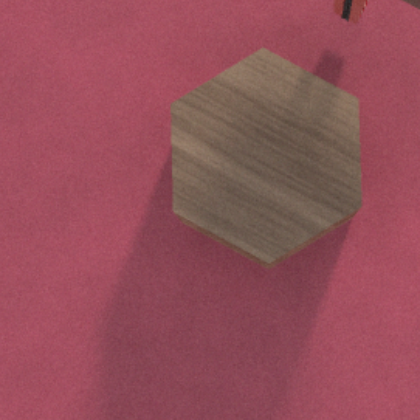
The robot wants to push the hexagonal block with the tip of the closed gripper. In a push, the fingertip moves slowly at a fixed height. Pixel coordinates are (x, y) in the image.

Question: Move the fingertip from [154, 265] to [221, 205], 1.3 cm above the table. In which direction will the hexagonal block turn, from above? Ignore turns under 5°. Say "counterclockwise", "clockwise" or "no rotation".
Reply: no rotation
